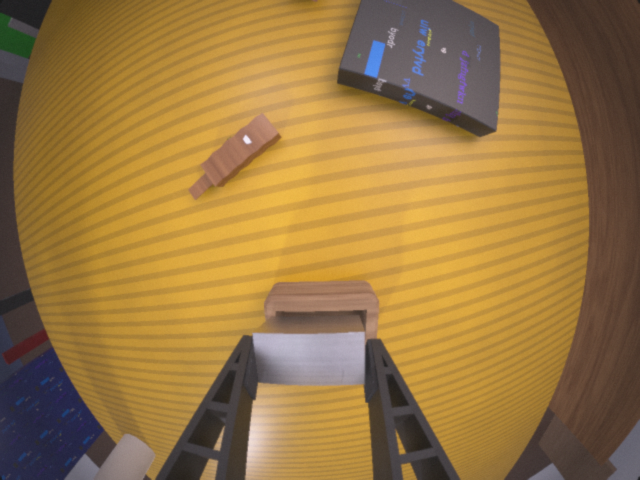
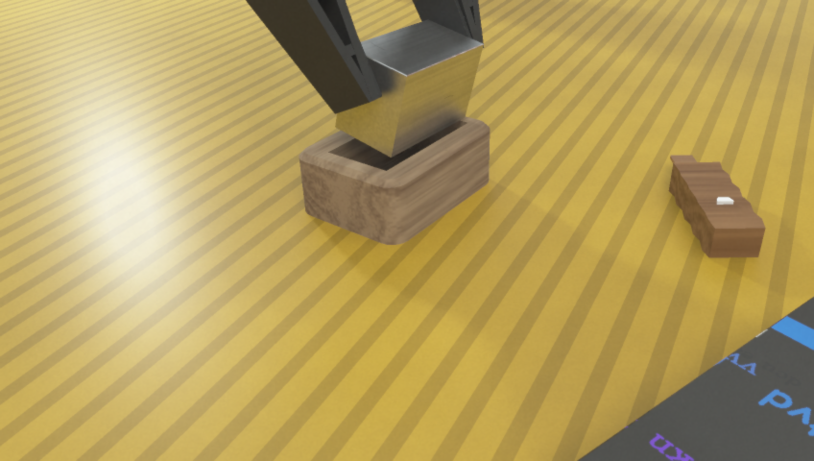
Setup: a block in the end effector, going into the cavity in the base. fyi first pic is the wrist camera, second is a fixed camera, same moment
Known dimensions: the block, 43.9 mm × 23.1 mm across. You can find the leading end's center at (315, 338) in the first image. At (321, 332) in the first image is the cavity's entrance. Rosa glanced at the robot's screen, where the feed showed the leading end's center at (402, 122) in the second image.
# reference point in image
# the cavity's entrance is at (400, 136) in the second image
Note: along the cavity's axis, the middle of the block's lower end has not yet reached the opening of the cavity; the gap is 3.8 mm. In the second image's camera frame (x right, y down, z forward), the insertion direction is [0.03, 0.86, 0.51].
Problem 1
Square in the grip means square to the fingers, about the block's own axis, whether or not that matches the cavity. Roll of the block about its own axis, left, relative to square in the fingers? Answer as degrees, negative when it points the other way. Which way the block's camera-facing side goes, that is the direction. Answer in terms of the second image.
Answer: -4
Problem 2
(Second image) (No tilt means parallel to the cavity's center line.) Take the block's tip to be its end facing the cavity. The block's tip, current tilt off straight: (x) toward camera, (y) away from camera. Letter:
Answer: y
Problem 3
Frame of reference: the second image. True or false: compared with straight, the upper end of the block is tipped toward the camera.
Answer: True
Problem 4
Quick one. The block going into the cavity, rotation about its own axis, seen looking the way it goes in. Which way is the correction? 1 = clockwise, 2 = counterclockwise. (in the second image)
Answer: 1
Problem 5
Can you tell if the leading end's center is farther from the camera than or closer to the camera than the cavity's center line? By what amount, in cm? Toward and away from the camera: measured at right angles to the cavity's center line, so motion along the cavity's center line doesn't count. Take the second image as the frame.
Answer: farther, 0.31 cm
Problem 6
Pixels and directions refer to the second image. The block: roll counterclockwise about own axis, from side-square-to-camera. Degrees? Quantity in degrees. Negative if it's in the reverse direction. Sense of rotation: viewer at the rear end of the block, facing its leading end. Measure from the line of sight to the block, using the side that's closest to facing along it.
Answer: -31
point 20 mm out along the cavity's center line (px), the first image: (321, 355)
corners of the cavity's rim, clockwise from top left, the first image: (275, 311), (366, 309), (364, 350), (279, 351)
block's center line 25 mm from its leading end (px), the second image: (416, 54)
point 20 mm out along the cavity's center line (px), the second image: (398, 80)
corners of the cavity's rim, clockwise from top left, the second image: (327, 152), (412, 108), (468, 122), (386, 171)
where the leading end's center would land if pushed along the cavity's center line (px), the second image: (403, 133)
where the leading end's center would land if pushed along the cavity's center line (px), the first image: (315, 334)
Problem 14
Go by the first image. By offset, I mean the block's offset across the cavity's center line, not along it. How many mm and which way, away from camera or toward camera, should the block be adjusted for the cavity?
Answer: 1.3 mm toward the camera.
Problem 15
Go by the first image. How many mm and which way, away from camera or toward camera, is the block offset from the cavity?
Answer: 1.3 mm away from the camera.
